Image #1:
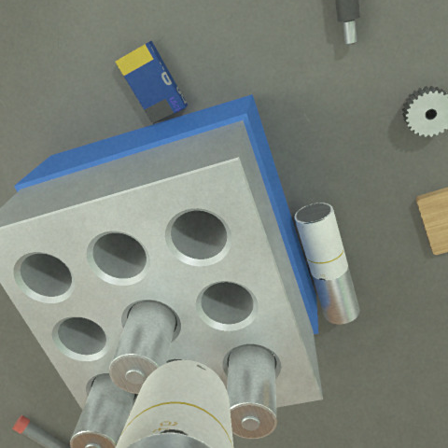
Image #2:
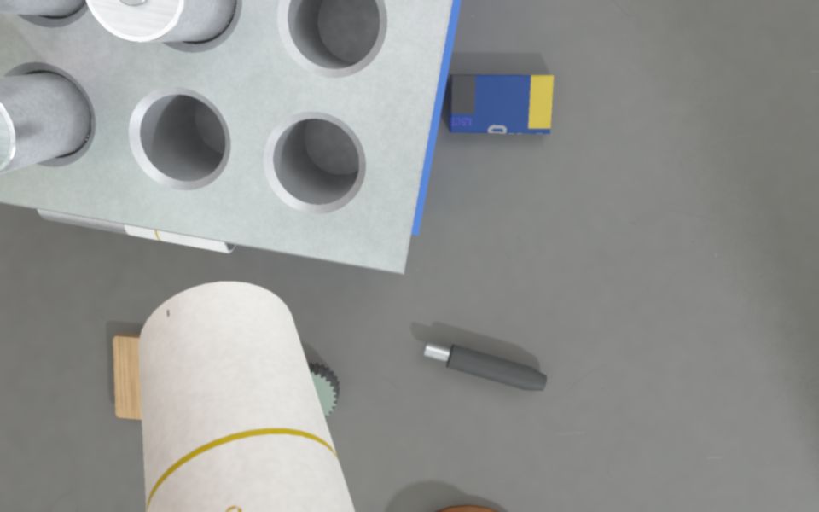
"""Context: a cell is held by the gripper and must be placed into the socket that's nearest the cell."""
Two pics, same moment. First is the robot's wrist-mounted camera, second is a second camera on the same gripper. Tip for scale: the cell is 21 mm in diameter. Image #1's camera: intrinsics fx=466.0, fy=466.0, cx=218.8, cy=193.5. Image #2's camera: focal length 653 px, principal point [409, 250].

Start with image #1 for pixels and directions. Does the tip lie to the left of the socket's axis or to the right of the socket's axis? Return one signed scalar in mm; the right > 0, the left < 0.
5.3
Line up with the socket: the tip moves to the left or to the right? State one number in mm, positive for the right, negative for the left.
-5.3
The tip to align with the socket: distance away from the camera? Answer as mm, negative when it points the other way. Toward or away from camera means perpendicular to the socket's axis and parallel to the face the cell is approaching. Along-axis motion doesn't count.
7.4
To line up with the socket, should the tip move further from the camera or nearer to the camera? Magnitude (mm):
7.4 mm further
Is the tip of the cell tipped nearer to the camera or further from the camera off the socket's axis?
Further
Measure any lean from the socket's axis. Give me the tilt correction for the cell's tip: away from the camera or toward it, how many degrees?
Toward the camera, 30°
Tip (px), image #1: [183, 406]
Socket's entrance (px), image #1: [198, 238]
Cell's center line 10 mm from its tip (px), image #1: [180, 425]
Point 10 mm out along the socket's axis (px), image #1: [195, 252]
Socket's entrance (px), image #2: [314, 163]
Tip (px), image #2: [219, 339]
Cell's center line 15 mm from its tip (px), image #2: [234, 421]
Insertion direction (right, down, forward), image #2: [0.06, -0.31, 0.95]
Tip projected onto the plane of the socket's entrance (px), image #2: [325, 197]
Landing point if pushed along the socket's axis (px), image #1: [214, 224]
